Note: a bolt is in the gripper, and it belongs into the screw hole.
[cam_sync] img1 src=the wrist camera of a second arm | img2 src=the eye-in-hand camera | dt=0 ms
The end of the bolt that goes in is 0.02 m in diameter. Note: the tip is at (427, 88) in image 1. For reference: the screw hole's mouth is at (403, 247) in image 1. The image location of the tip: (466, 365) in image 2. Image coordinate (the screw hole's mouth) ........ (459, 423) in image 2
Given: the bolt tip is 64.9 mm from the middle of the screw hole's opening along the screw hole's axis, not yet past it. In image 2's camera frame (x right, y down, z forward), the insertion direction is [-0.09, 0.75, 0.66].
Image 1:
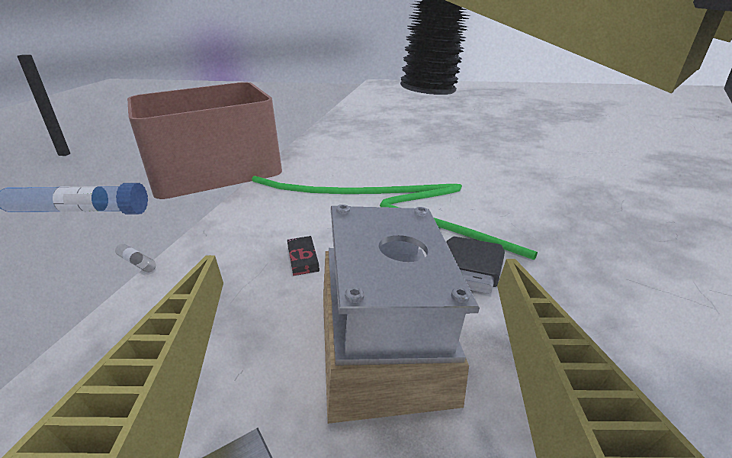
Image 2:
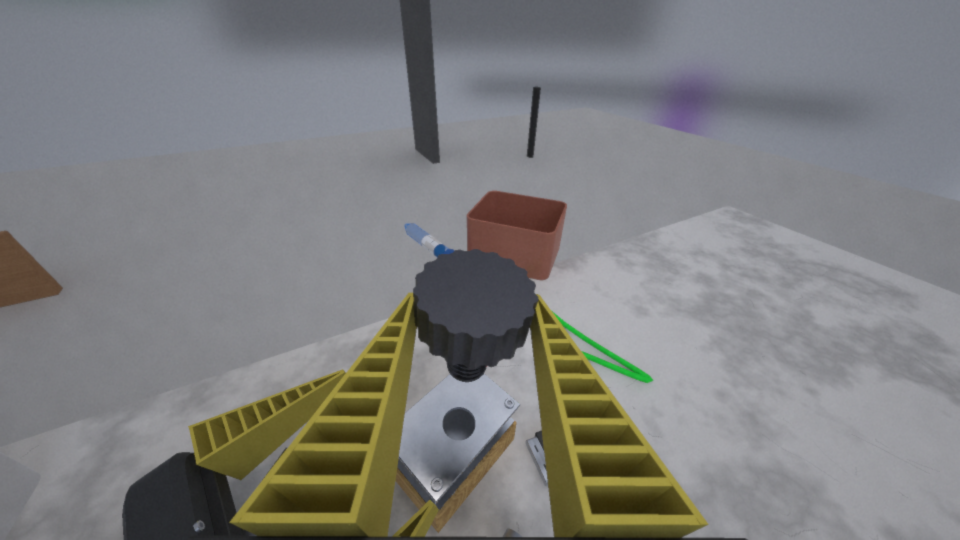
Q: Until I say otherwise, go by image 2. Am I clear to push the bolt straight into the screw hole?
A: Yes. It's lined up and straight, so guide it straight in.
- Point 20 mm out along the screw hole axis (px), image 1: (409, 205)
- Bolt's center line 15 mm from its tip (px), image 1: (435, 41)
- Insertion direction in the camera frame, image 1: [-0.09, 0.87, 0.49]
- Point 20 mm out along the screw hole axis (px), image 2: (461, 408)
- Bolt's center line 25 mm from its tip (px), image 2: (470, 333)
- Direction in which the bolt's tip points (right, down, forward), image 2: [-0.09, 0.75, 0.66]
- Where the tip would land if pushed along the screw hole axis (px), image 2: (458, 423)
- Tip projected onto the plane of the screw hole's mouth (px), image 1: (403, 248)
